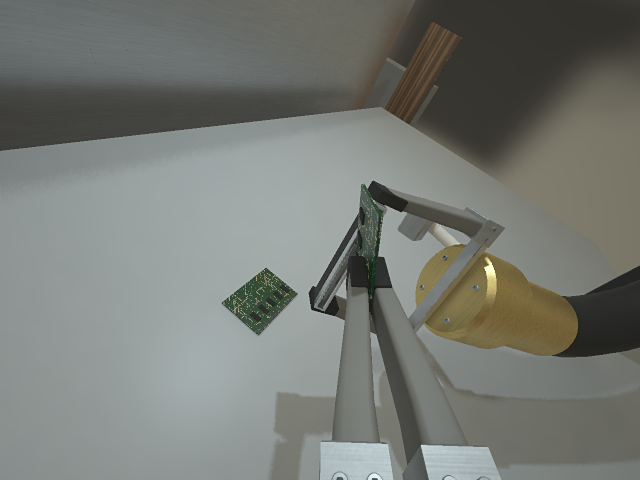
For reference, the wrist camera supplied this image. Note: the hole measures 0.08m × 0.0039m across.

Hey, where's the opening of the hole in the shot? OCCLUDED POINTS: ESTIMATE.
(347, 262)
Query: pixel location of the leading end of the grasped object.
(357, 245)
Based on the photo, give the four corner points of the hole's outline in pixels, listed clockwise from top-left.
(376, 208), (382, 211), (323, 308), (318, 306)
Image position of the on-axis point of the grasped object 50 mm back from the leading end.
(369, 292)
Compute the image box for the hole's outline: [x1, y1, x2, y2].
[318, 208, 382, 308]
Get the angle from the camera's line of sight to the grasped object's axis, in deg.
26°
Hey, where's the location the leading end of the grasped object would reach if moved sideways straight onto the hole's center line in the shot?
(347, 263)
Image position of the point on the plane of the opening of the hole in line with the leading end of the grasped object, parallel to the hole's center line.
(357, 244)
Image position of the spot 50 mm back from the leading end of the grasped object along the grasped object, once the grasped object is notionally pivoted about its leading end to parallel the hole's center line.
(369, 292)
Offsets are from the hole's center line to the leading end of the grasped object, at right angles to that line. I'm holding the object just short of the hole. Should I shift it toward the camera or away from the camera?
I should shift it away from the camera.
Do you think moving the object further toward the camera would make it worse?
Yes
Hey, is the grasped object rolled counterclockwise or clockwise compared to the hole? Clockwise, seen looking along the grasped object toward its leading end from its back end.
Counterclockwise
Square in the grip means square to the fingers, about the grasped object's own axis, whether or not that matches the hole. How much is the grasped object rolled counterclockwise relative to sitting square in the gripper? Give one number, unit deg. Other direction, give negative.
0
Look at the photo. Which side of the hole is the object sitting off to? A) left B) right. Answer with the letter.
B
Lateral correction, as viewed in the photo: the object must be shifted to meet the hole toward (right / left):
Left
